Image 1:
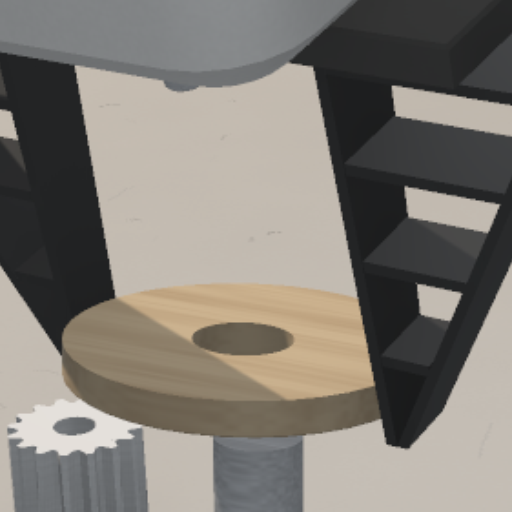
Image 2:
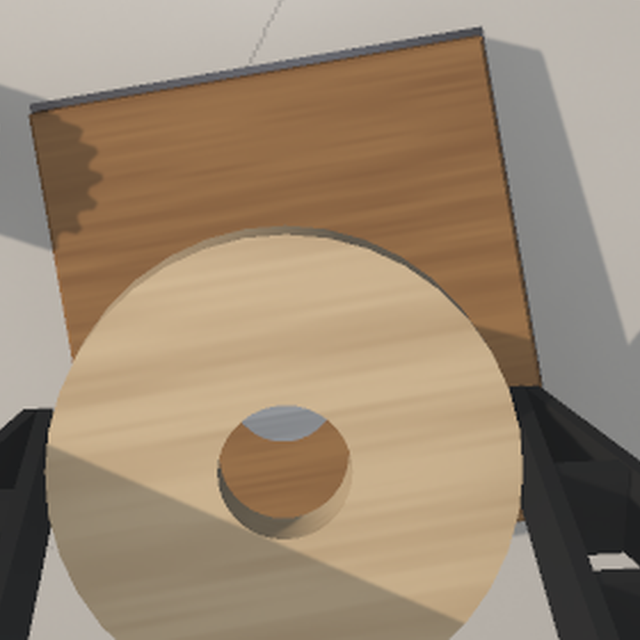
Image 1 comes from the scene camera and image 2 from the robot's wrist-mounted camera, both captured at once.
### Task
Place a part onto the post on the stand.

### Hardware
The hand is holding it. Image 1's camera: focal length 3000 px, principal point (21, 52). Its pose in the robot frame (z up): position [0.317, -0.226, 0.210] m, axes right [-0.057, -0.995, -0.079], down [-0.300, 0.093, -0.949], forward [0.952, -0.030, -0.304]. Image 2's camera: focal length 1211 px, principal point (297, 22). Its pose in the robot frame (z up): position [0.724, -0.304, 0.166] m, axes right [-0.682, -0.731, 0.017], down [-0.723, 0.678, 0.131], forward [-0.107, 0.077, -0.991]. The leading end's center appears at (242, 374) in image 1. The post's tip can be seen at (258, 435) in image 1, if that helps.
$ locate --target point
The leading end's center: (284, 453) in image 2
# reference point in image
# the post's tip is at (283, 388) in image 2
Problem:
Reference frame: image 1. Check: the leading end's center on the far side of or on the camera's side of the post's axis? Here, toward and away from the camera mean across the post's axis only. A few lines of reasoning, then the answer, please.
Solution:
Image 1: leading end at (242, 374), post at (258, 435)
Image 2: leading end at (284, 453), post at (283, 388)
Let g be the gap along the axis, d the offset away from image 1's camera, and s the offset to the right in image 1
s ≈ -2.0 mm
In image 1 it looks 8.0 mm out along the axis: 0.94 g + 0.34 d = 8.0
In image 2 it looks 6.5 mm out along the axis: 0.31 g - 0.75 d - 0.59 s = 6.5
Solving: g = 9.6 mm, d = -3.1 mm
Answer: camera's side

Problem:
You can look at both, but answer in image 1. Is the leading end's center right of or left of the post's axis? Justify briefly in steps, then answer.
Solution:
Leading end at (242, 374), post at (258, 435)
Gap along the axis ≈ 9.7 mm
Pushed straight on, it lands at (243, 443)
Its miss has a component of 14.9 px left
Scale that way ≈ 7.54 px/mm
Offset = 14.9 / 7.54 = 2.0 mm
Answer: left

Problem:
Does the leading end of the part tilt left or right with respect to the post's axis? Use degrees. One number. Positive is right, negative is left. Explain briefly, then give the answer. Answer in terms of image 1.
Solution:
Leading end at (242, 374)
10 mm back along its center line: (243, 301)
If it were straight, that would be at (241, 301)
The difference has a component of 1.6 px right
At about 7.65 px/mm, that's 1.6 / 7.65 = 0.2 mm
Its tail end leans asin(0.2 / 10) = 1° that way, so its leading end points left
Answer: -1
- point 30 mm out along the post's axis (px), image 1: (256, 218)
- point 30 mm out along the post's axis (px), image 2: (278, 500)
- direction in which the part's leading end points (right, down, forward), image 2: [-0.03, -0.03, 1.00]
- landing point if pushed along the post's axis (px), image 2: (285, 420)
